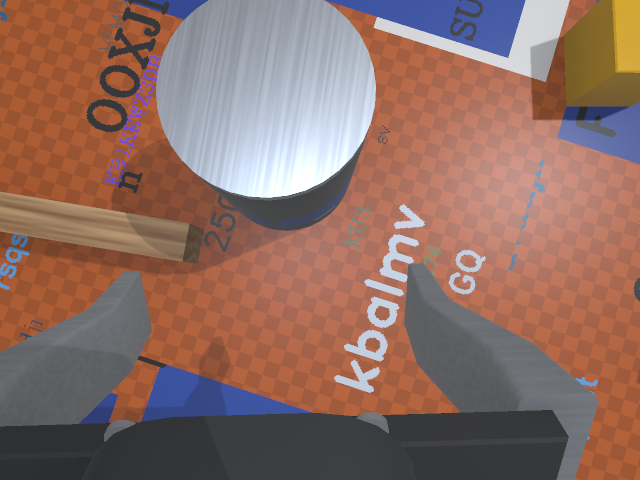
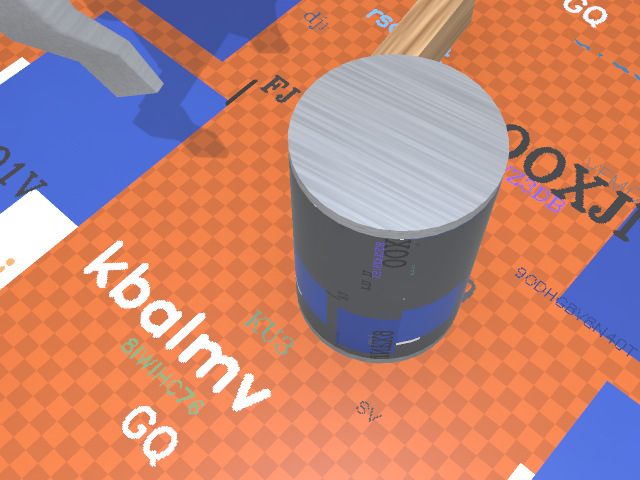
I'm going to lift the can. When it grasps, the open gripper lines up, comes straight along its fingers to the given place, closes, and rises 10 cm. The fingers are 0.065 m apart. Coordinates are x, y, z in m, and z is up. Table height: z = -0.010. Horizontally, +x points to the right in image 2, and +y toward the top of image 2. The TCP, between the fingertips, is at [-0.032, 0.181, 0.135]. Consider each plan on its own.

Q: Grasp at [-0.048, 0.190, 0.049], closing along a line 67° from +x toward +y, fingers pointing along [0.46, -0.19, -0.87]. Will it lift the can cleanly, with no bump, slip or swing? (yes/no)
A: no

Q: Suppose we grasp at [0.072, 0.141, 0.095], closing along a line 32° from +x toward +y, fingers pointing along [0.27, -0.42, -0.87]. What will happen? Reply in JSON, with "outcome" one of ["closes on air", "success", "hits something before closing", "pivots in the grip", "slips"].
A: {"outcome": "hits something before closing"}
